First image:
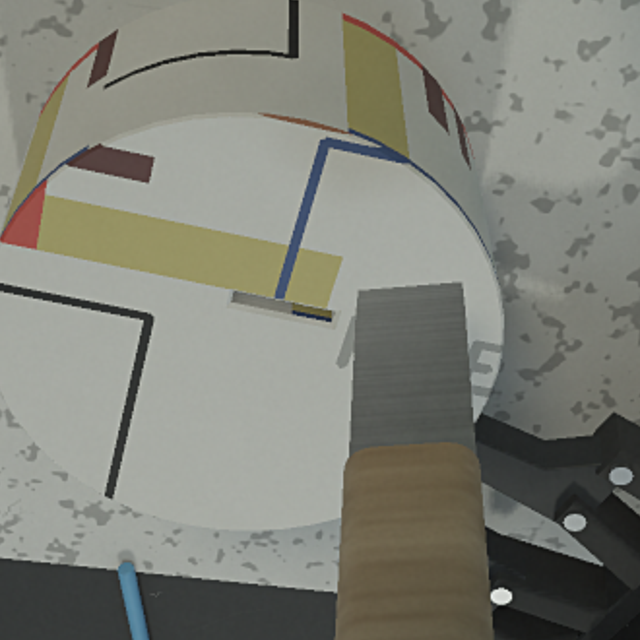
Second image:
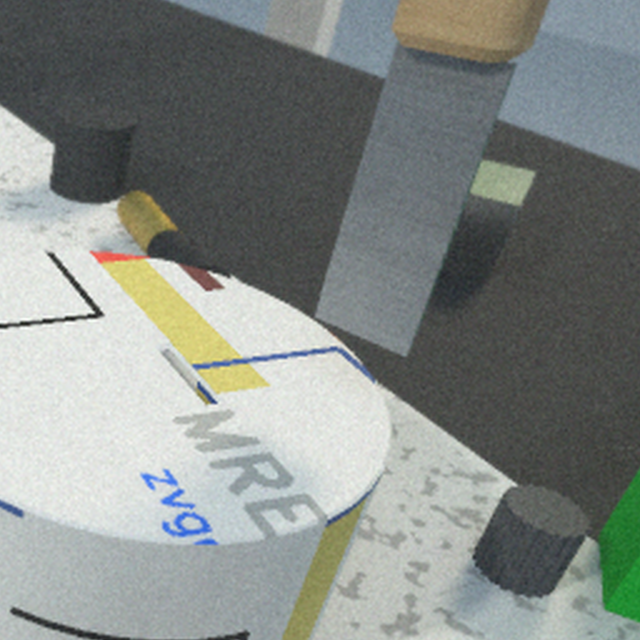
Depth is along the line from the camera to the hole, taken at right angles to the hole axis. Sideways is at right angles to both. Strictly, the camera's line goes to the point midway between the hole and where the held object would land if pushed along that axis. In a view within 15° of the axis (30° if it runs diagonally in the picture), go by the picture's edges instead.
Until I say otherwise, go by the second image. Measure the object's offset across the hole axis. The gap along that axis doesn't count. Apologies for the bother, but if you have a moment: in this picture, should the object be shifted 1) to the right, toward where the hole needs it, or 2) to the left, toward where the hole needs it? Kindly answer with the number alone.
2
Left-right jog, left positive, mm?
25.9 mm
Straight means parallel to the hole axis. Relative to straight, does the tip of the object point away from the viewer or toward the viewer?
toward
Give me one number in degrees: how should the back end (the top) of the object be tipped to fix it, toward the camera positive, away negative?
+5°
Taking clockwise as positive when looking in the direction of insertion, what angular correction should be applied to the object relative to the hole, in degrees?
22°
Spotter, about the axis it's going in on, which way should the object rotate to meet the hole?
Clockwise
